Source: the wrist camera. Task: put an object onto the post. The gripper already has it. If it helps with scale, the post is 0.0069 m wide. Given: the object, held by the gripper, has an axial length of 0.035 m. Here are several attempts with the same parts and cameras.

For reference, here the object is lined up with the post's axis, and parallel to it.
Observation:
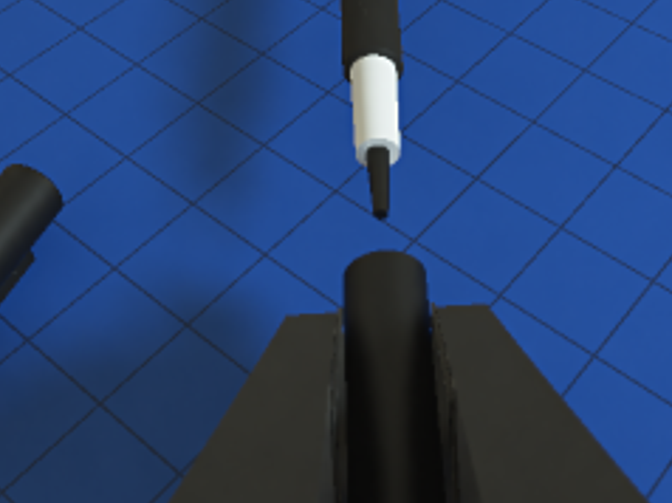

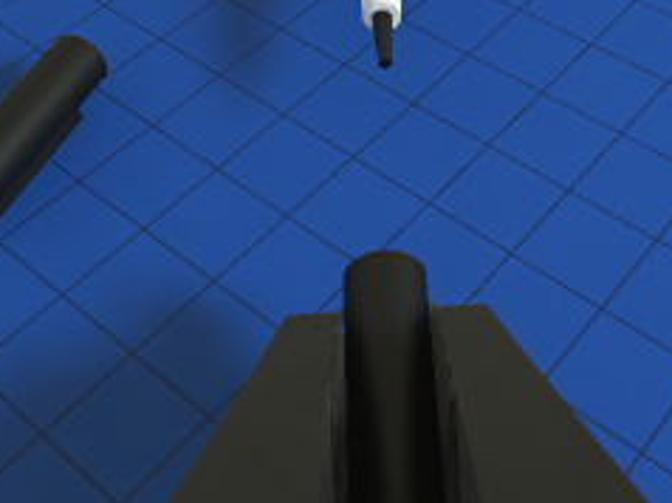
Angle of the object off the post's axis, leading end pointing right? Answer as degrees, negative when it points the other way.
0

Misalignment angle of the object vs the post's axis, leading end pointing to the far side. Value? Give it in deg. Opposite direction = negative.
0
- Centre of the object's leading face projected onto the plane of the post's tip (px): (372, 53)
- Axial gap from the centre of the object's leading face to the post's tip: 41.9 mm
